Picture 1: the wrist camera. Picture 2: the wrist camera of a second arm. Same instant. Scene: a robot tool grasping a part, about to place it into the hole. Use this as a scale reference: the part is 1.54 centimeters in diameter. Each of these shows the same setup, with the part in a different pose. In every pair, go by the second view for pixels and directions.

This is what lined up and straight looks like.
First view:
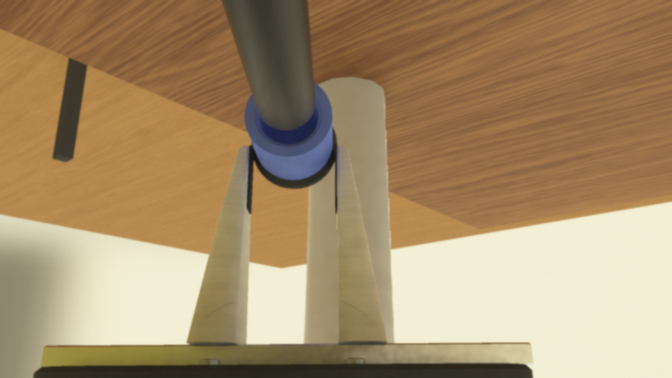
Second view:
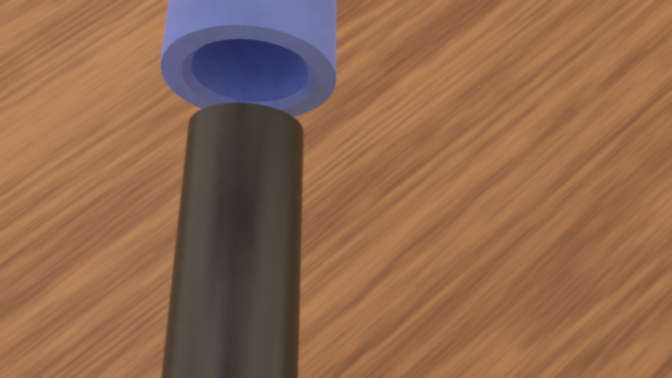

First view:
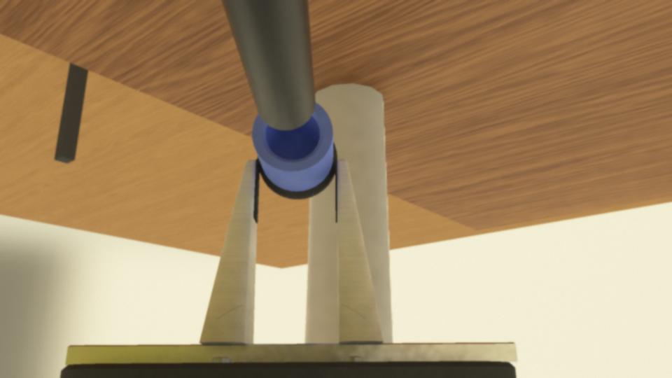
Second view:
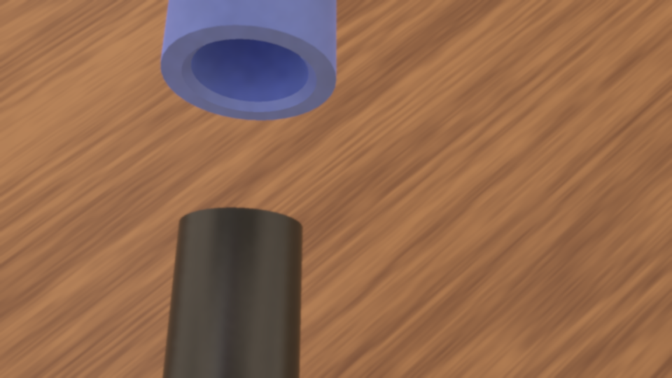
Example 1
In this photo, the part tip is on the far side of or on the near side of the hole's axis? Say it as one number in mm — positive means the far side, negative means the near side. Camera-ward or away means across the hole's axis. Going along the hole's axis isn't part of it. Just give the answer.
-0.1
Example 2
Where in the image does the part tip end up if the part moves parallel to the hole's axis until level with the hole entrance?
(251, 79)

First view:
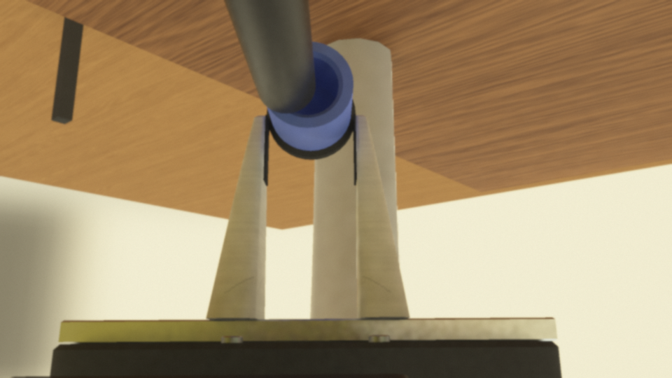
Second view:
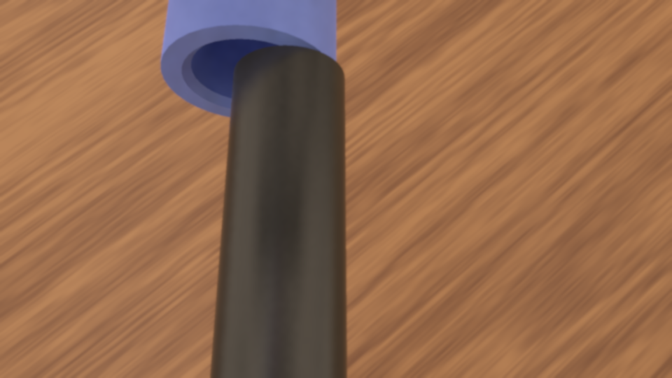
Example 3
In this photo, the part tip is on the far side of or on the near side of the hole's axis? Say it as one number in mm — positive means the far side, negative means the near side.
-1.3
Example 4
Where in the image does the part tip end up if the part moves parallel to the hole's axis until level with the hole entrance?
(289, 77)

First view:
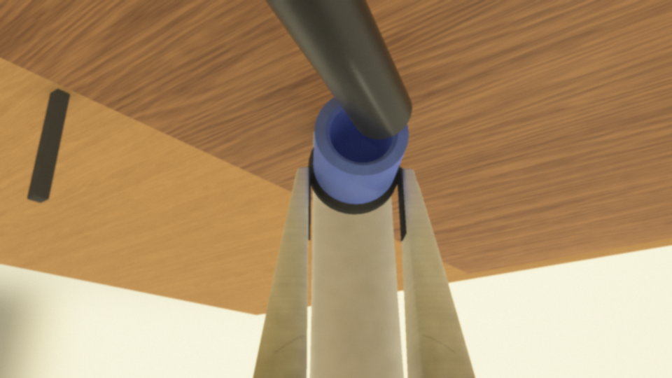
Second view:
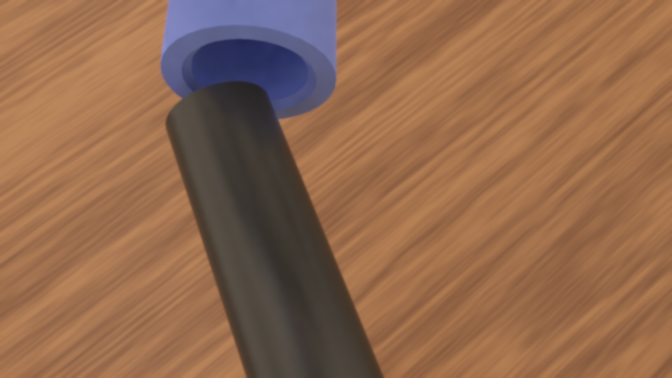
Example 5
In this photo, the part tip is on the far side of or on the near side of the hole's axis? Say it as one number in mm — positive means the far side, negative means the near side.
5.0
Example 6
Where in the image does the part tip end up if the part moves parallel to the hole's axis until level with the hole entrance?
(220, 94)
